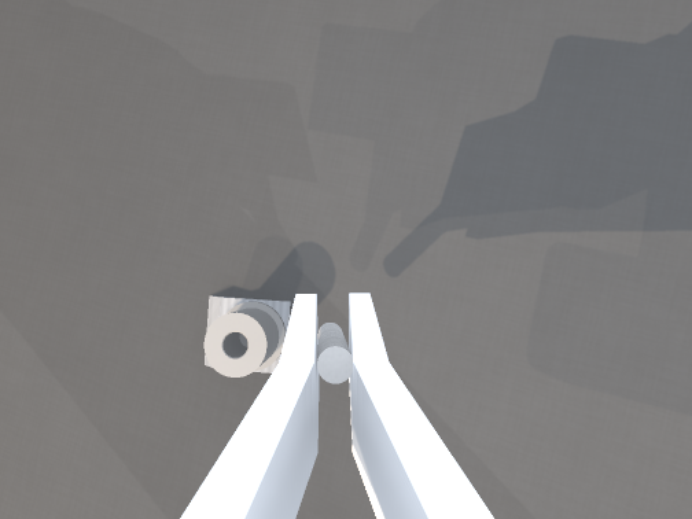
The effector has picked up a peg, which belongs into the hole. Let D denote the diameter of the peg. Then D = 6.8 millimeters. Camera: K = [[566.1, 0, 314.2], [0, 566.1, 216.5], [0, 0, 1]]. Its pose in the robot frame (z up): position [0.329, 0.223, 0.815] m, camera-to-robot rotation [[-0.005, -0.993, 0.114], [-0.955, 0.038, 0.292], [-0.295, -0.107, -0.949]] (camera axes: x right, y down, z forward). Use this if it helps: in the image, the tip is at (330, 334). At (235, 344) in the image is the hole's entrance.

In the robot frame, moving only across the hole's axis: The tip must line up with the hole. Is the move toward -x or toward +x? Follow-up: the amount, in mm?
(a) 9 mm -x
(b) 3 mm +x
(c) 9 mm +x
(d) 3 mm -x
d
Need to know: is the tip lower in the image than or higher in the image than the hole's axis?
higher
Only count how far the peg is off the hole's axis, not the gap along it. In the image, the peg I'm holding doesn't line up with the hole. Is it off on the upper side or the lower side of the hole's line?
upper
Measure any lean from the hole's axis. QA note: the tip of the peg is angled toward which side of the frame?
Left
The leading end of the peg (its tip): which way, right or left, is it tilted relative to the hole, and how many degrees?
Left, 5°
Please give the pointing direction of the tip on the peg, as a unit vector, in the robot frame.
[0.01, 0.29, -0.96]
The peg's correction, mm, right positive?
-27 mm
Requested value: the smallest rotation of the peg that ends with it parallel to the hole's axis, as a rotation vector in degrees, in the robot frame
[-5, 0, 0]
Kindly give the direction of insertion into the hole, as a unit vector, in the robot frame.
[0.01, 0.21, -0.98]
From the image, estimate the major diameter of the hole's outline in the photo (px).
26 px
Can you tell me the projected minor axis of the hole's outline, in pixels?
25 px
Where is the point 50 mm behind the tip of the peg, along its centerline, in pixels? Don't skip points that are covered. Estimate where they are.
(335, 362)
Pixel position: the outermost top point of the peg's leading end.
(330, 322)
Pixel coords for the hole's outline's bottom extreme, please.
(235, 357)
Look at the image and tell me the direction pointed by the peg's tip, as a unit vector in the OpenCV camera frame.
[0.01, 0.10, 0.99]
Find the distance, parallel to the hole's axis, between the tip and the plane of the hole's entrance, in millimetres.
Can't tell exactly from nearly end-on: probably 0 to 11 mm. A side view would settle it.
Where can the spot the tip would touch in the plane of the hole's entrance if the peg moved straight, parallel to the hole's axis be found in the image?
(331, 333)
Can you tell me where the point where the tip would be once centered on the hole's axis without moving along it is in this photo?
(232, 346)
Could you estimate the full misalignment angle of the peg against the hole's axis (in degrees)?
5°
